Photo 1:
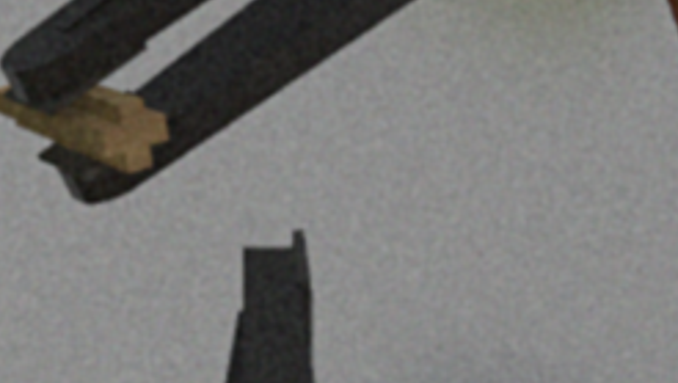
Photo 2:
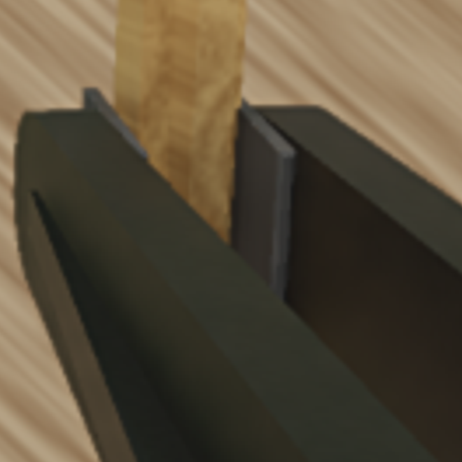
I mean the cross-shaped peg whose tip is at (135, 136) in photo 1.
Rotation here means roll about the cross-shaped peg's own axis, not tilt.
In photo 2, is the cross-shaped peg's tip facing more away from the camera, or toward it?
away

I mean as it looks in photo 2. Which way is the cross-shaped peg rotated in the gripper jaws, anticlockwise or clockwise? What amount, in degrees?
19.6° anticlockwise

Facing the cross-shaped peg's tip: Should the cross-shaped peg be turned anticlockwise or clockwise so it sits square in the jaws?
anticlockwise

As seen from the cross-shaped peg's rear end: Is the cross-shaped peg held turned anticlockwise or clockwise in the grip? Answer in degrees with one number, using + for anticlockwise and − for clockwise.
+19.6
